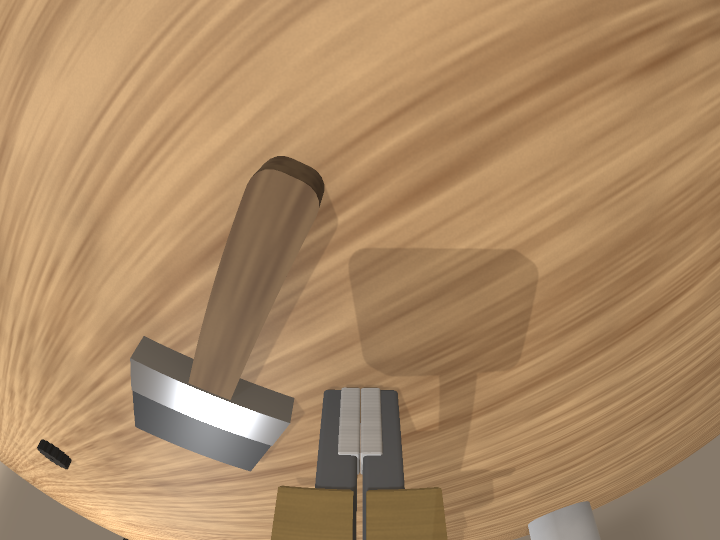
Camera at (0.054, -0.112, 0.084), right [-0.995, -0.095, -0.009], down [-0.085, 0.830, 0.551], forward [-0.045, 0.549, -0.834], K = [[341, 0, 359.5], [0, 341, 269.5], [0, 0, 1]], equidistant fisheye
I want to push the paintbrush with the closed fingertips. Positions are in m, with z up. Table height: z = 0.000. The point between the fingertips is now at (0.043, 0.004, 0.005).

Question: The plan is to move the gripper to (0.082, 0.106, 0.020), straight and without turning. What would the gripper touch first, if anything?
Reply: Nothing

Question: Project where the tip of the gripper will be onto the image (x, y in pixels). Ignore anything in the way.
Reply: (282, 502)
